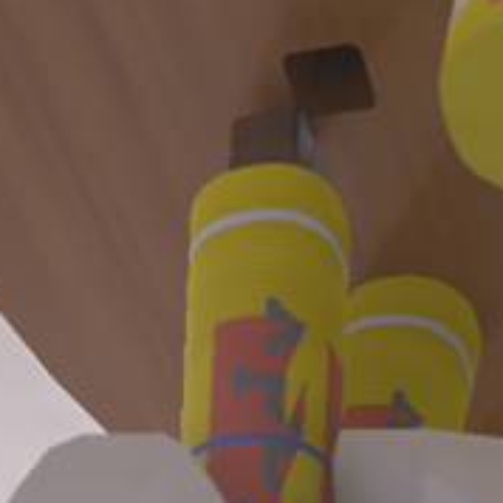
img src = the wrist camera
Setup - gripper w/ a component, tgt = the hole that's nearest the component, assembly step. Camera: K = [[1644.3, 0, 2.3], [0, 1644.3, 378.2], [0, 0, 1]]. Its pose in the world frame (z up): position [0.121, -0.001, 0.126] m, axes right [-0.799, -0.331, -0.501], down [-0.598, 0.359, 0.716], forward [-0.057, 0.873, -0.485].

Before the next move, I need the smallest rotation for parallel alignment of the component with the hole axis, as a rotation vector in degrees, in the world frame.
[-3, 10, 1]

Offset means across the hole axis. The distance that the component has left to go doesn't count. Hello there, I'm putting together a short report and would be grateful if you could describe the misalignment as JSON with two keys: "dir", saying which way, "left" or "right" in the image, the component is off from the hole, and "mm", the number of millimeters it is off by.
{"dir": "left", "mm": 2.0}

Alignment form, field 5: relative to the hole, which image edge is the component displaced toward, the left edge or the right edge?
Left edge

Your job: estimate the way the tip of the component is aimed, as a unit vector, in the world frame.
[0.32, 0.22, -0.92]

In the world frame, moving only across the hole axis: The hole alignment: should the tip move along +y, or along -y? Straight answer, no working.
-y

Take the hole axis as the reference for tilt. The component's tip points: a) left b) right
a

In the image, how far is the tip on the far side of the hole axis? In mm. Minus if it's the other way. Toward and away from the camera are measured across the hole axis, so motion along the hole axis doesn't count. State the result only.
+4.1

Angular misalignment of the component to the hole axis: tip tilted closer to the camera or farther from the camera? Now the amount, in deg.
0°

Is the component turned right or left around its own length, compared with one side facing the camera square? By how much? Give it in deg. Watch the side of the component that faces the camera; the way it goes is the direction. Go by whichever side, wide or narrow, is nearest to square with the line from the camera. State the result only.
19° left

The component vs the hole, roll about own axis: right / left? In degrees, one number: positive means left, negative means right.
0

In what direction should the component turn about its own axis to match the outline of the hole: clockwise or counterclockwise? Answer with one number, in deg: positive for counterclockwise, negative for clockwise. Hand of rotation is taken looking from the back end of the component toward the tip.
0

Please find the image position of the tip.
(274, 134)

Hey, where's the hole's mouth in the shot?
(329, 81)

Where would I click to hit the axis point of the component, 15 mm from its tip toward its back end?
(266, 332)

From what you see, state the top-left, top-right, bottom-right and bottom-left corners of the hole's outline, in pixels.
(278, 54), (358, 42), (379, 108), (301, 118)

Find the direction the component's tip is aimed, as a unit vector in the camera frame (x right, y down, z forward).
[0.13, -0.77, 0.62]

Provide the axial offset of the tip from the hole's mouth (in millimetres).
0.7

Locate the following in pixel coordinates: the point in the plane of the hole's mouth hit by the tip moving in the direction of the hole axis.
(277, 126)

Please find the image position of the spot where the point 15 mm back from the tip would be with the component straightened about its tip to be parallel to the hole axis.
(213, 318)

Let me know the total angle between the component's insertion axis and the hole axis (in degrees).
11
